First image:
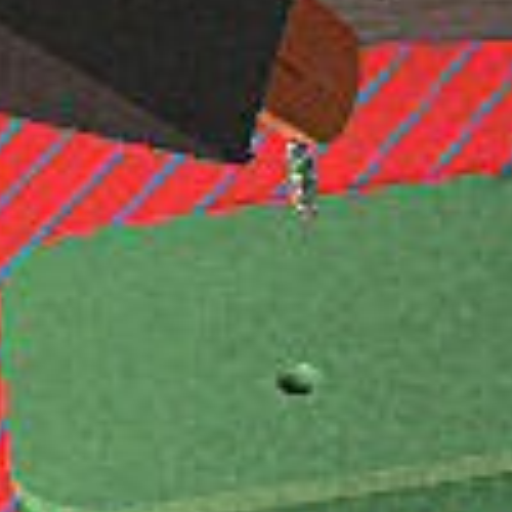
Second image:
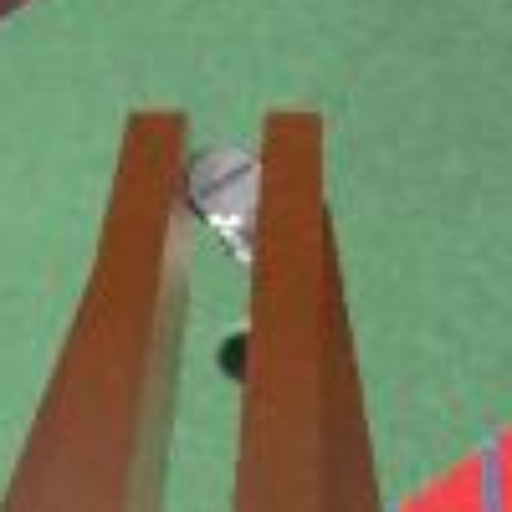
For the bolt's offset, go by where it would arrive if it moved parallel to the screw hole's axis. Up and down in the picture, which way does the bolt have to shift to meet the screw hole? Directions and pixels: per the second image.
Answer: Down
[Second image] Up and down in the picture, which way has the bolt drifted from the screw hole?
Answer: Up
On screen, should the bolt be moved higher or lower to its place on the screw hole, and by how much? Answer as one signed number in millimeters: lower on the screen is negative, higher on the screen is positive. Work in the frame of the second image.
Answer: -5.4 mm
